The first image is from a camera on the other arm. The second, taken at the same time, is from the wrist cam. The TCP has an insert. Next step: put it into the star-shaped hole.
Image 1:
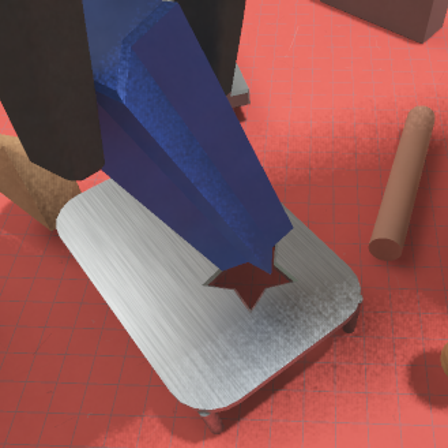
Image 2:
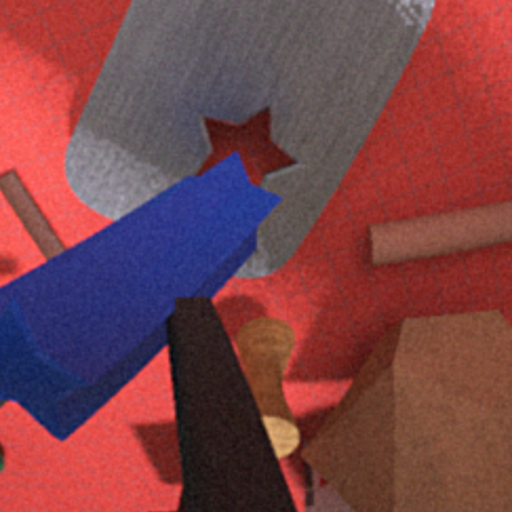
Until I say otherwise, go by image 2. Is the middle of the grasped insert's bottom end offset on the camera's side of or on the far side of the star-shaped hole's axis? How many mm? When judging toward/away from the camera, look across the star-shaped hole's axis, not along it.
far side, 4.0 mm
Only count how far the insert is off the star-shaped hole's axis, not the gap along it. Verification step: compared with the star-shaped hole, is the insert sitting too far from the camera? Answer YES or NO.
YES
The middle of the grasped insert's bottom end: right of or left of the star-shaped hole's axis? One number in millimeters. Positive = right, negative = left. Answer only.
-1.8
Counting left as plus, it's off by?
1.8 mm
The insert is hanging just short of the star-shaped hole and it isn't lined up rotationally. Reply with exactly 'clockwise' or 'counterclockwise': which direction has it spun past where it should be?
counterclockwise
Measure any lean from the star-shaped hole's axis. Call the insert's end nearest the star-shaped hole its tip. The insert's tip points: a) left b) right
b
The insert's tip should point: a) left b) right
a
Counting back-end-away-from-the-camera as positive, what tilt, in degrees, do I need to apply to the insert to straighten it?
3 degrees
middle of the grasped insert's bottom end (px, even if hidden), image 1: (252, 239)
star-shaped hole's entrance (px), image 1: (250, 270)
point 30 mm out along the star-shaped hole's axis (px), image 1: (240, 209)
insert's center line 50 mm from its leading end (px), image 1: (175, 143)
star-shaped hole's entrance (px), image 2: (243, 156)
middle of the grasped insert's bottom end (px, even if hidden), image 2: (233, 201)
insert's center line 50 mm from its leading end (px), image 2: (118, 295)
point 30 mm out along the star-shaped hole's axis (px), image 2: (240, 204)
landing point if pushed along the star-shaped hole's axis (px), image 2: (235, 169)
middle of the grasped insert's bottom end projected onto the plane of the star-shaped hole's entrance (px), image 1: (257, 278)
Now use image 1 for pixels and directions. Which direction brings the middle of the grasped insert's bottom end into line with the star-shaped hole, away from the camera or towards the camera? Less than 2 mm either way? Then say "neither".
away
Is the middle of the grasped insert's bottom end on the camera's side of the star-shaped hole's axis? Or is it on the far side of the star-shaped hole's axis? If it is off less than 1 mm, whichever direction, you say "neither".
camera's side
